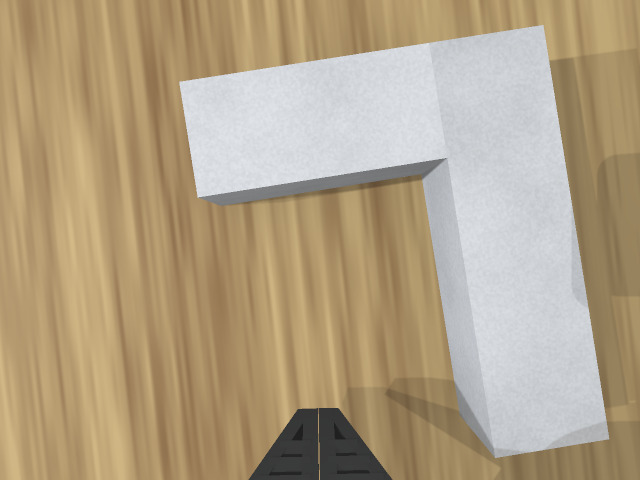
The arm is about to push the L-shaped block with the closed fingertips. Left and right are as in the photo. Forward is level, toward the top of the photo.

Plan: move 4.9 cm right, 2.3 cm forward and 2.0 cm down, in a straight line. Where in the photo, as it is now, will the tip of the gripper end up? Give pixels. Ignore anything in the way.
(489, 309)

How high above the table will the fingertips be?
-0.2 cm

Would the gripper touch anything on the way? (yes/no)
yes

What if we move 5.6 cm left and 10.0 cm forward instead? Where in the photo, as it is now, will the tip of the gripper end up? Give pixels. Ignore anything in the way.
(83, 0)
